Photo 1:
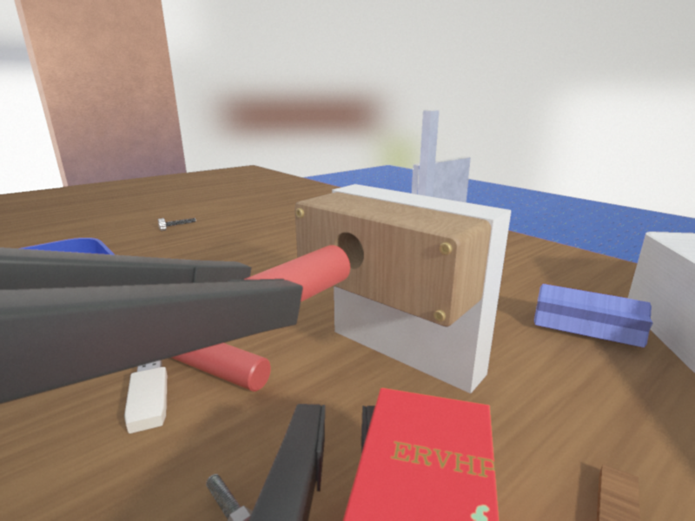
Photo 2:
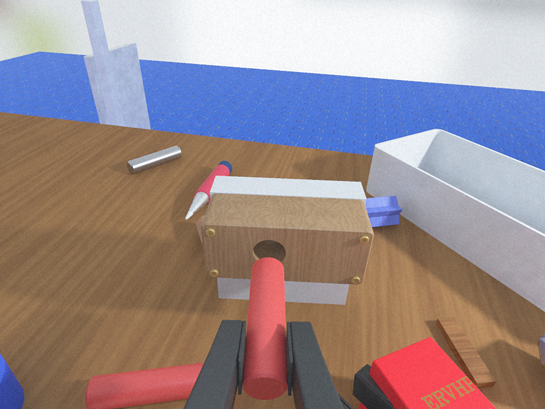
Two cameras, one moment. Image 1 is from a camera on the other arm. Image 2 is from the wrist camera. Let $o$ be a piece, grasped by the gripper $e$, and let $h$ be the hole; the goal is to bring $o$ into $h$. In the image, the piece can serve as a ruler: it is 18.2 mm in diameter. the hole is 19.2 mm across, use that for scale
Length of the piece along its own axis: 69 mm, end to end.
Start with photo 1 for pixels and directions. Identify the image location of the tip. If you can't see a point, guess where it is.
[336, 262]
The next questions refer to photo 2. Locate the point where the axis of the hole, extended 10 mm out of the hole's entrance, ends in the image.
[268, 264]
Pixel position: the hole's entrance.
[269, 252]
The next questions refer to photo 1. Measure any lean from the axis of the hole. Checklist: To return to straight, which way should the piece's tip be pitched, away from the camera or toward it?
The tip should be pitched 2.1° toward the camera.
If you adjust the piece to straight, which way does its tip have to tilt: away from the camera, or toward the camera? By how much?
Toward the camera, 2.1 degrees
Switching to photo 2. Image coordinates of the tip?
[267, 268]
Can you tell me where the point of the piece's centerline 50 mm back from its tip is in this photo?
[265, 347]
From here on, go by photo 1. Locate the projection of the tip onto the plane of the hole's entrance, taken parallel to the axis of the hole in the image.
[348, 257]
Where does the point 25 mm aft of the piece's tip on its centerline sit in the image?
[300, 279]
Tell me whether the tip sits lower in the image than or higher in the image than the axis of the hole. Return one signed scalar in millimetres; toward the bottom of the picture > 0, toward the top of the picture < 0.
+2.9
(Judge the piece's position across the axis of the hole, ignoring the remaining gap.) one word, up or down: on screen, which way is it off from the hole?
down
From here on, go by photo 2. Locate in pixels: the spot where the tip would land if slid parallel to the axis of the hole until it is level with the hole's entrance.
[268, 257]
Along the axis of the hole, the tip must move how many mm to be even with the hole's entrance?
9.0 mm
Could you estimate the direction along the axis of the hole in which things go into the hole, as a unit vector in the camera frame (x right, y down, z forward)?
[0.05, -0.54, 0.84]
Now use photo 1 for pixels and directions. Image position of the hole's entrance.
[348, 250]
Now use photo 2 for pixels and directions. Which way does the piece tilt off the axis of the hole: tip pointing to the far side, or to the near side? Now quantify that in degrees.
Far side, 0.6°
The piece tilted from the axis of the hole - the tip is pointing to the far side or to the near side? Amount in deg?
Far side, 0.6°
